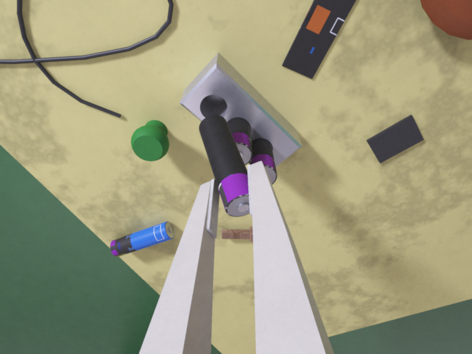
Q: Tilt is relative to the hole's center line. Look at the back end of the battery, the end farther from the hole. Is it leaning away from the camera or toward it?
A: Away
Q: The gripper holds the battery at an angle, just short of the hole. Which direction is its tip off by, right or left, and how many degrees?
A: Left, 18 degrees
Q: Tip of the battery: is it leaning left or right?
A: Left.
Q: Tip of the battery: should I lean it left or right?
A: Right.
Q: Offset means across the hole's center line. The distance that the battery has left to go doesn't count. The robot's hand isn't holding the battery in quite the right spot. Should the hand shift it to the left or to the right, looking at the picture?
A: It should shift it to the left.
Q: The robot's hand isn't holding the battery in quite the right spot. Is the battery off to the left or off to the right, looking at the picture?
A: It's off to the right.
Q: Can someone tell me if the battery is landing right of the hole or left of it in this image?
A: It's landing right of it.
